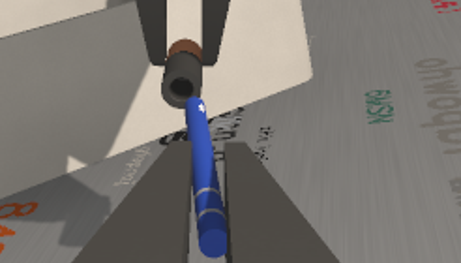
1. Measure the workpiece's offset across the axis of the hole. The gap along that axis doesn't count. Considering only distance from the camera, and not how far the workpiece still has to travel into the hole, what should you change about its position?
Move it closer to the camera
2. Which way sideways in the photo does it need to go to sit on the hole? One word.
left
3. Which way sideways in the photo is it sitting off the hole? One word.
right
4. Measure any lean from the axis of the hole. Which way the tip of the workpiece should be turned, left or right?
It should be turned to the right.
